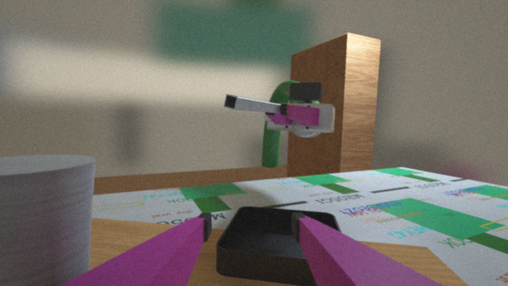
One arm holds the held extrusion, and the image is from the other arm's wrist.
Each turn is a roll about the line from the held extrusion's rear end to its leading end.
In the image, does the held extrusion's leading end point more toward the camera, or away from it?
toward

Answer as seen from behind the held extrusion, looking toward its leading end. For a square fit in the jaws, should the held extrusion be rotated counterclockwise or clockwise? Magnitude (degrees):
clockwise, 13°

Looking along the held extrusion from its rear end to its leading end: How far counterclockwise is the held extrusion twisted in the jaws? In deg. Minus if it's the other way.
13

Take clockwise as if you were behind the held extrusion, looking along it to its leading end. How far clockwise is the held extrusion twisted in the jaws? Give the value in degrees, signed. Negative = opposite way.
-13

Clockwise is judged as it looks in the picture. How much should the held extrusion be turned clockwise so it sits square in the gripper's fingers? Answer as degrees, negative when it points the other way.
-13
